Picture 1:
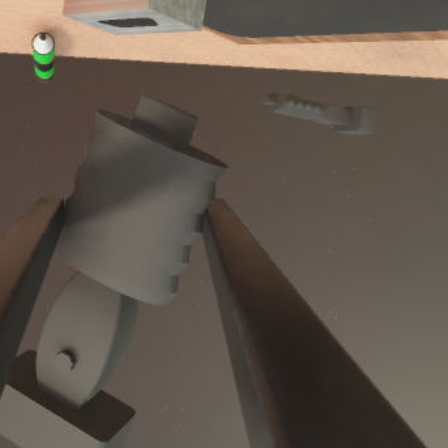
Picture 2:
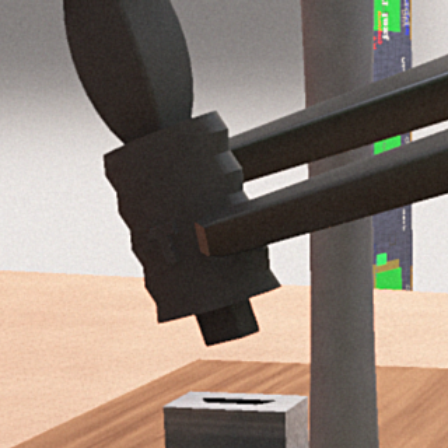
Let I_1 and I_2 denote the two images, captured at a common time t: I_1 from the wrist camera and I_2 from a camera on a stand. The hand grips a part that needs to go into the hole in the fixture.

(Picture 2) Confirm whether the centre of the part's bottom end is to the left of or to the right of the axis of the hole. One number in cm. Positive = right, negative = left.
-0.07
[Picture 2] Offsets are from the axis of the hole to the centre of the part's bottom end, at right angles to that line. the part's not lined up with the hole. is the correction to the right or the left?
to the right
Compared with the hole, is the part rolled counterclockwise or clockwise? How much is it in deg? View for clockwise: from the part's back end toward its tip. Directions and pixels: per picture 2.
Clockwise, 24 deg
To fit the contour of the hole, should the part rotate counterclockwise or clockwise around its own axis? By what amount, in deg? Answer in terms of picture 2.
Counterclockwise, 24 deg
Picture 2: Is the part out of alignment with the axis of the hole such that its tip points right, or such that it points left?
Right
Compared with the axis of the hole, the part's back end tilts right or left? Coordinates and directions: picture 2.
Left
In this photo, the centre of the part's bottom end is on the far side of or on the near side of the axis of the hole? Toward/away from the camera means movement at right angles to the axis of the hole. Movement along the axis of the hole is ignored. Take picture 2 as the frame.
Near side
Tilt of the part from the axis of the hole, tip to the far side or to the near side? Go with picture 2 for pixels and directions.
Near side
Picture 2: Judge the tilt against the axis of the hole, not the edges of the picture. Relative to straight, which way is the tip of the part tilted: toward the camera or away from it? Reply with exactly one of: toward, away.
toward
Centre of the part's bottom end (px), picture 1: (172, 106)
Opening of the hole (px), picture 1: (130, 23)
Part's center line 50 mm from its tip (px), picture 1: (83, 345)
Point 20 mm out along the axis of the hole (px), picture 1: (111, 140)
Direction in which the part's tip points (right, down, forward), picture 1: [0.35, -0.90, -0.27]
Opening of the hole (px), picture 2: (236, 401)
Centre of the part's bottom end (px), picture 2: (230, 340)
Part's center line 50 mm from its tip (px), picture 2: (123, 34)
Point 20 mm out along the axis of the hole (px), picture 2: (232, 282)
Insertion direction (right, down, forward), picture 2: [0.02, 0.97, 0.22]
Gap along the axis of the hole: 1.22 cm
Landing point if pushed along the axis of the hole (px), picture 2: (232, 414)
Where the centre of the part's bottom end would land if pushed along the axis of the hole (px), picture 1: (183, 38)
